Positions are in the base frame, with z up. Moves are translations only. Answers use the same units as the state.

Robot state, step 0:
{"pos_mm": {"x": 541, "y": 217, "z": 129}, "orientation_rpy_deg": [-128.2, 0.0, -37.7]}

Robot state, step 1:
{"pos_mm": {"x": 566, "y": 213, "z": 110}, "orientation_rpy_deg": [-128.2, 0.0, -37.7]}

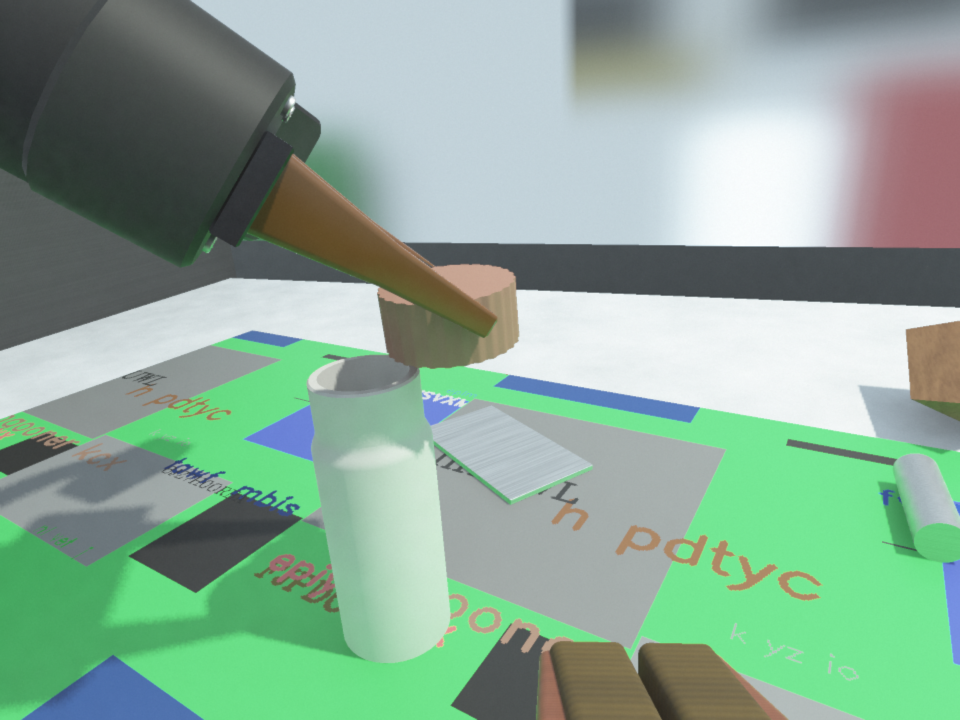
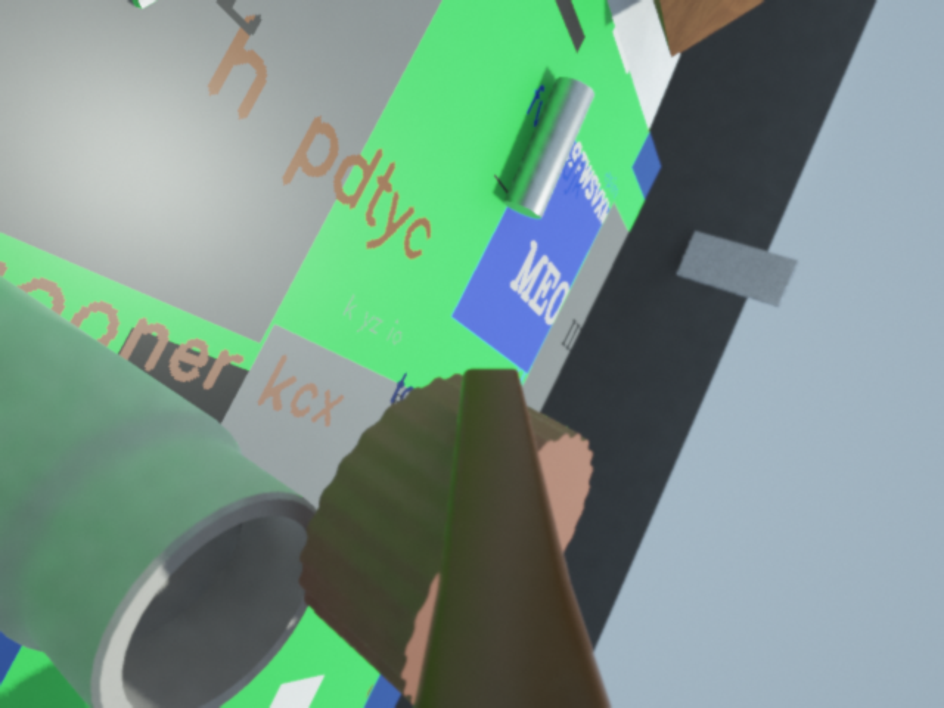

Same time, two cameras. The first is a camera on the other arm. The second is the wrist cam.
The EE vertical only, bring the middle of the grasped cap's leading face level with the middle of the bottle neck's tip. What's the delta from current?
{"x": 0, "y": 0, "z": -6}

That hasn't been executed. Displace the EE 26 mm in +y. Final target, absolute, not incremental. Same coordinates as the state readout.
{"x": 566, "y": 239, "z": 110}
